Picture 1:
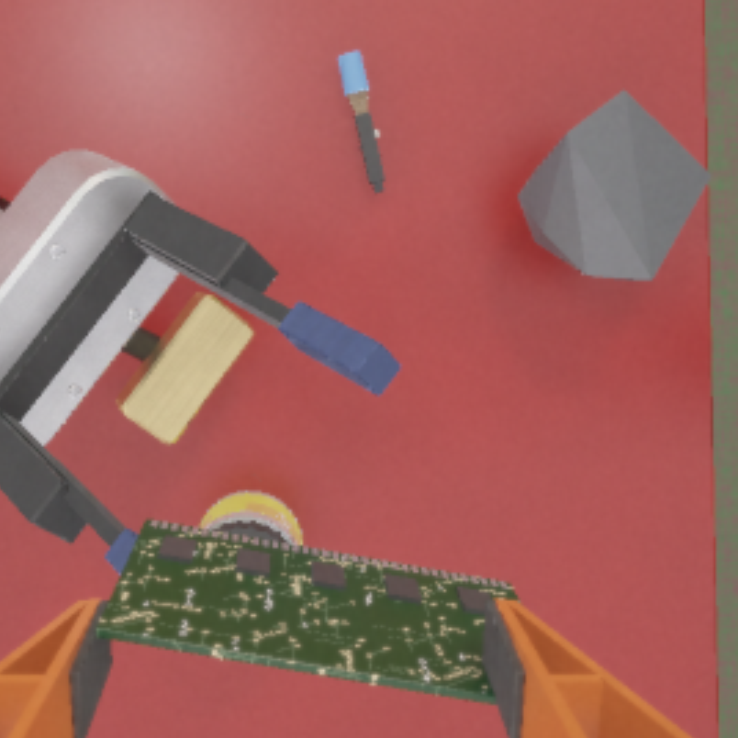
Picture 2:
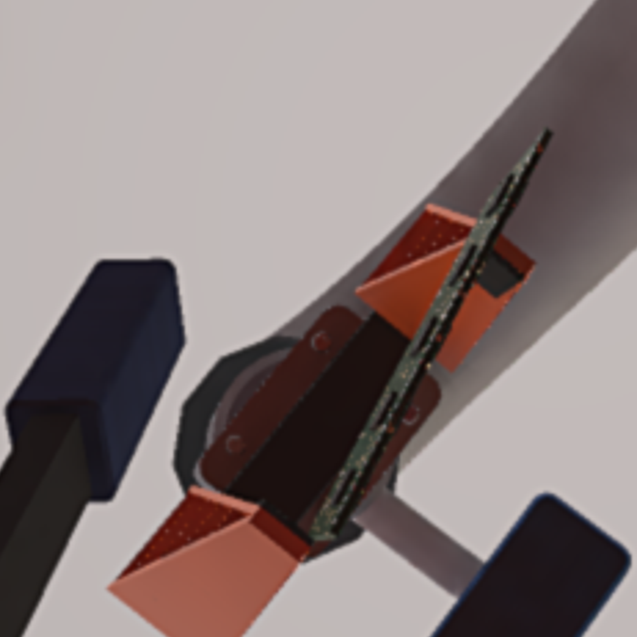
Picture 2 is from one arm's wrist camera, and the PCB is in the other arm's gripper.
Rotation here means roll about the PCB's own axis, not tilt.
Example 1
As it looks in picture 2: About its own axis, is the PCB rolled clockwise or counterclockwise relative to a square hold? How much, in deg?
11° counterclockwise

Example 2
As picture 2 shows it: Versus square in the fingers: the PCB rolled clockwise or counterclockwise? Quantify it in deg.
11° counterclockwise
